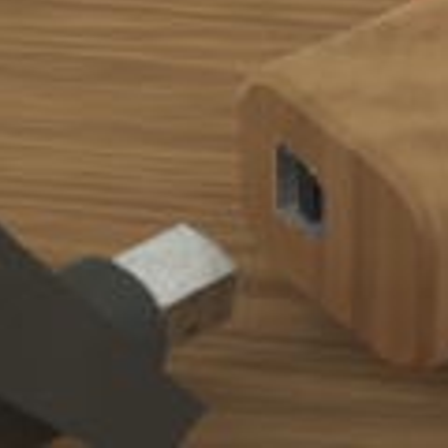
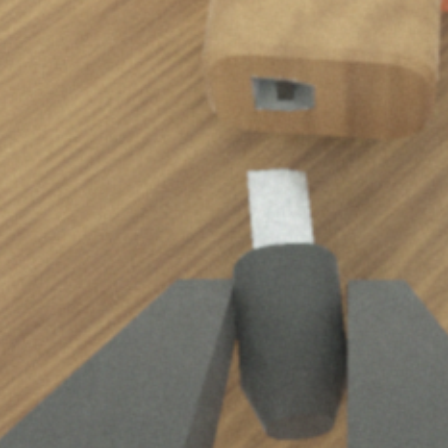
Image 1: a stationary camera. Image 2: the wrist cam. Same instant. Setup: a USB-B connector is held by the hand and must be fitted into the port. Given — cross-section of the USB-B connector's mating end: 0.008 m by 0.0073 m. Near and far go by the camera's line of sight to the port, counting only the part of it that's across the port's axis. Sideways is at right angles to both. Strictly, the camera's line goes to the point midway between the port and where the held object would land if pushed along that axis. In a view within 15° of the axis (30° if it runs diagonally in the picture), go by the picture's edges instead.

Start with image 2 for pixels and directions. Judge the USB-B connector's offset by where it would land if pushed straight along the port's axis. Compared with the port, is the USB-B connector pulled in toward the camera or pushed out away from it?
Pushed out
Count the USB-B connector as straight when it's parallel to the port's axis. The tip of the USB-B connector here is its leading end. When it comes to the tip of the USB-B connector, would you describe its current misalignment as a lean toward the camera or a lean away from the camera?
Away
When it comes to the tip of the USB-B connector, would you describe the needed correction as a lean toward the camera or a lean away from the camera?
Toward
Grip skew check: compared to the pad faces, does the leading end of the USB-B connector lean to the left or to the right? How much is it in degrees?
Left, 6°
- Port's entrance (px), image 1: [299, 195]
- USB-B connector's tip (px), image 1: [208, 275]
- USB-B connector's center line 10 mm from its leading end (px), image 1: [134, 313]
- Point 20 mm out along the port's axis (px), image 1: [129, 271]
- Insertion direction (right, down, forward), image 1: [0.81, -0.27, 0.52]
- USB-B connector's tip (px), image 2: [277, 184]
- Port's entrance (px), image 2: [283, 94]
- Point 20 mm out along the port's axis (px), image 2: [268, 235]
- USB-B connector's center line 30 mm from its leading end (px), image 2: [297, 399]
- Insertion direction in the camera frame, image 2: [0.06, -0.88, 0.47]
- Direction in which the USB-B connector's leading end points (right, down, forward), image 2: [-0.12, -0.82, 0.56]
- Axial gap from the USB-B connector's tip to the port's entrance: 10.9 mm
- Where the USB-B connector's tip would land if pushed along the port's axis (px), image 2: [285, 111]
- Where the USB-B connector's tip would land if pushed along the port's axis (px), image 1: [299, 233]
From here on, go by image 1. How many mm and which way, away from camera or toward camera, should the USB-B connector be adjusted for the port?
3.1 mm toward the camera.
